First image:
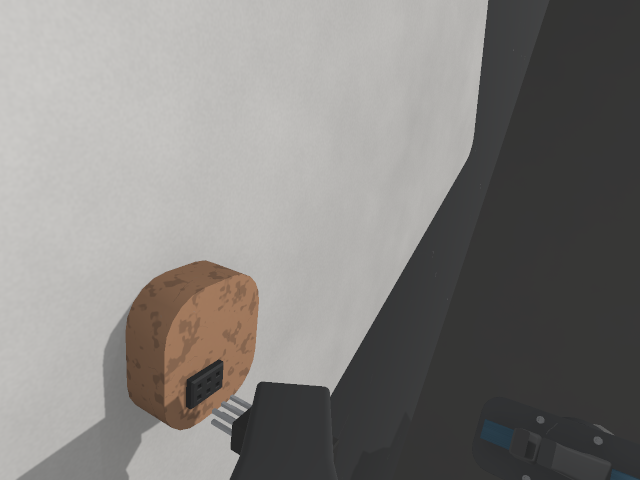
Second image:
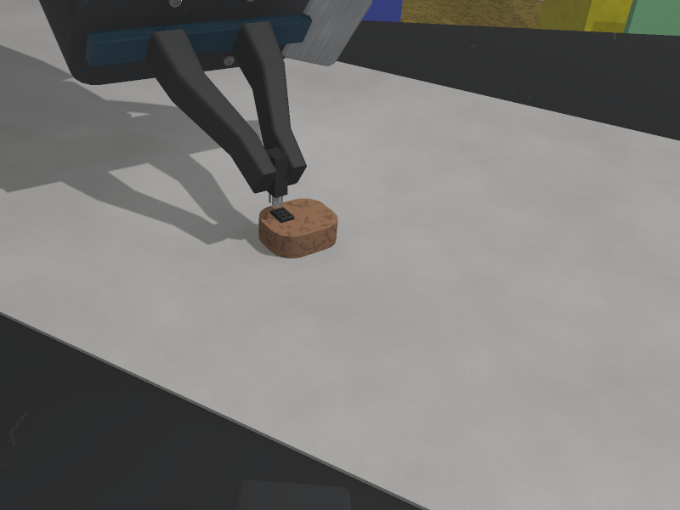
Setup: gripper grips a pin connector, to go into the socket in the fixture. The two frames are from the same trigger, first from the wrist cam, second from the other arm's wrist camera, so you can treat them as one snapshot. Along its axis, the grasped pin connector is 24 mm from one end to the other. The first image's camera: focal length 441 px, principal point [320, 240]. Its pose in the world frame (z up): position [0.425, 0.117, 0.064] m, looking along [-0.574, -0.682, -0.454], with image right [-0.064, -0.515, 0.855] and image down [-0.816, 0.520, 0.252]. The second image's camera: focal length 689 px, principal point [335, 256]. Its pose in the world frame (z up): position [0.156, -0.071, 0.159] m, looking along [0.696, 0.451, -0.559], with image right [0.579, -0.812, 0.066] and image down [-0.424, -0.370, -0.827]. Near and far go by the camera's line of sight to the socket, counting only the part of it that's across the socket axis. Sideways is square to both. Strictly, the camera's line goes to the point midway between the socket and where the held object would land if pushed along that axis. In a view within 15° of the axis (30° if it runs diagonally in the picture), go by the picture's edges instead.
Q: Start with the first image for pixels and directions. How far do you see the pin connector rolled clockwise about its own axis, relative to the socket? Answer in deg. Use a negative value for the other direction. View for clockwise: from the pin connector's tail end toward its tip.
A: 0
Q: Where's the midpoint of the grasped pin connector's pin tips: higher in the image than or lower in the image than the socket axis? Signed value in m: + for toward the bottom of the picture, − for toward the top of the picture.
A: 0.0025
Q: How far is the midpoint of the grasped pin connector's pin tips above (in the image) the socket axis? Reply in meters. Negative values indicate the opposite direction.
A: -0.0025
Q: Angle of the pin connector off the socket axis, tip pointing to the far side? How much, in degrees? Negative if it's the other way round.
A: -2
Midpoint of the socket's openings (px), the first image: [209, 385]
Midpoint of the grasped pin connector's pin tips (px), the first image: [221, 408]
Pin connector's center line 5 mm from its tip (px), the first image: [241, 420]
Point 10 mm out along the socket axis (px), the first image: [247, 406]
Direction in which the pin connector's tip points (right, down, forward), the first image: [-0.86, -0.27, 0.44]
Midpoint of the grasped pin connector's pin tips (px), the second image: [275, 204]
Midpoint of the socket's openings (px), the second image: [282, 212]
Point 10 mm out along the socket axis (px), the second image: [283, 191]
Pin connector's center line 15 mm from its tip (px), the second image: [275, 172]
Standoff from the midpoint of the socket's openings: 0.0044 m
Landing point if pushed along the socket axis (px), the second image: [275, 213]
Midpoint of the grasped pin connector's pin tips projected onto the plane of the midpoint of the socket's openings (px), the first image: [205, 399]
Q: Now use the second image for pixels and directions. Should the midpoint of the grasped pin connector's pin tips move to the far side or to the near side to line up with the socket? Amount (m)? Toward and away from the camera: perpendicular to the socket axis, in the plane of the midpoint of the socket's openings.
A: 0.0008 m to the far side
